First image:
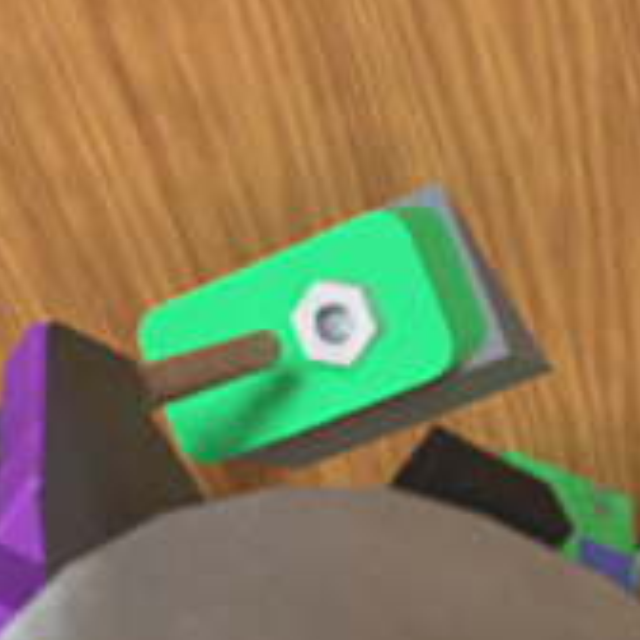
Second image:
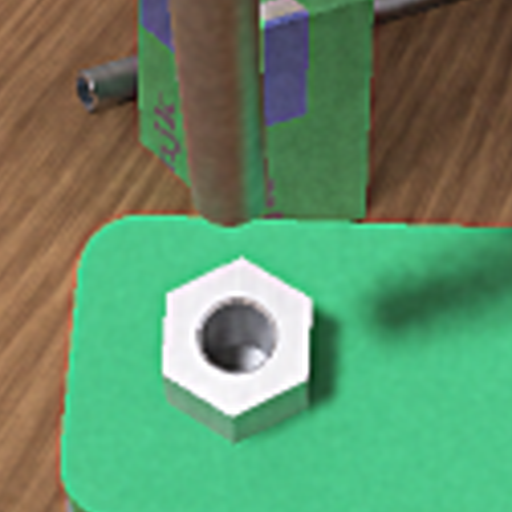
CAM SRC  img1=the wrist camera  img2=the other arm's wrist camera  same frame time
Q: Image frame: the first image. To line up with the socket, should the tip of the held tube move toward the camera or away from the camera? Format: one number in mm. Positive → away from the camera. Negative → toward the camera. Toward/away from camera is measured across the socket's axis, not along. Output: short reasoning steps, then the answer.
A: The first image: tip at (263, 349), socket at (332, 323)
The second image: tip at (230, 191), socket at (236, 335)
Let g be the gap along the axis, d the offset away from the first image's camera, and s the offset downward in the first image
s ≈ 0.5 mm
In the first image it looks 11.4 mm out along the axis: 0.34 g + 0.94 d = 11.4
In the second image it looks 11.6 mm out along the axis: 0.35 g - 0.2 d + 0.91 s = 11.6
Solving: g = 32.1 mm, d = 0.5 mm
Answer: -0.5

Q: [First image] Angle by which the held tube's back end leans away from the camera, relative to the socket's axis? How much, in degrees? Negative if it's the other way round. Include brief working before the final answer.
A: If it were straight, the held tube would be seen about 23° from end-on
It's seen about 23° from end-on
Its back end leans 23 - 23 = 0°
Answer: 0
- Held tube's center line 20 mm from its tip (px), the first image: (212, 366)
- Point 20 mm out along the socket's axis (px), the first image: (292, 336)
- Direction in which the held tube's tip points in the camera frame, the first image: [0.50, 0.00, 0.87]
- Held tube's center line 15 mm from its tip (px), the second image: (223, 110)
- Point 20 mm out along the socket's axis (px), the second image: (229, 253)
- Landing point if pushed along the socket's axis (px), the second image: (241, 331)
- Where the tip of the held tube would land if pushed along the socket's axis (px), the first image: (331, 327)
